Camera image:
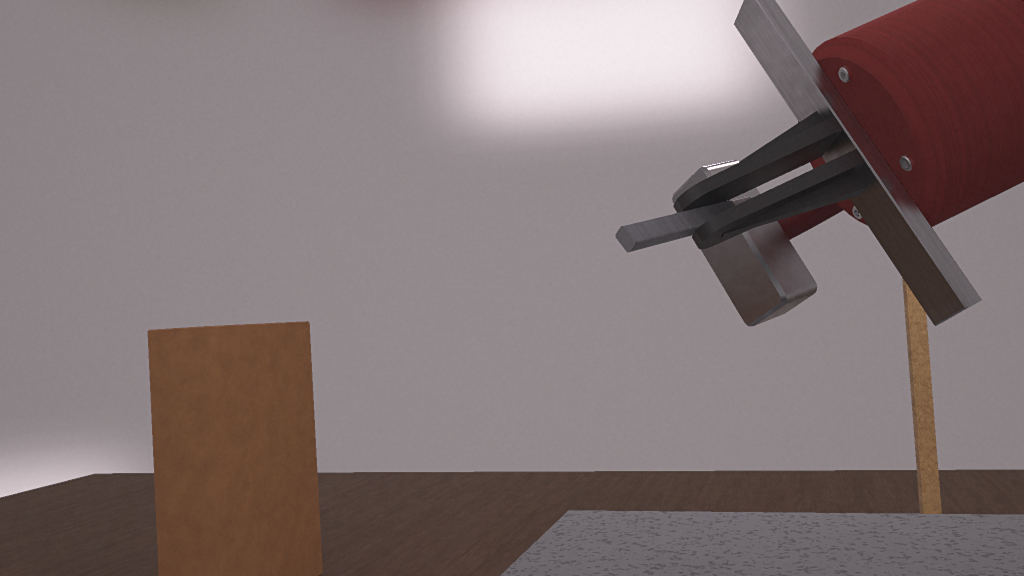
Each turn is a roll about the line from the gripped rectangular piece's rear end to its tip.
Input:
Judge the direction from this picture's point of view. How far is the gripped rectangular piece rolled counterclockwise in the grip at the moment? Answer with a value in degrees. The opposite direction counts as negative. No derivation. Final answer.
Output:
9

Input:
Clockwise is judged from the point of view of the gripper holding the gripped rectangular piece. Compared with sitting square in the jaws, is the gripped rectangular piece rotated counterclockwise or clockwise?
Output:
Clockwise
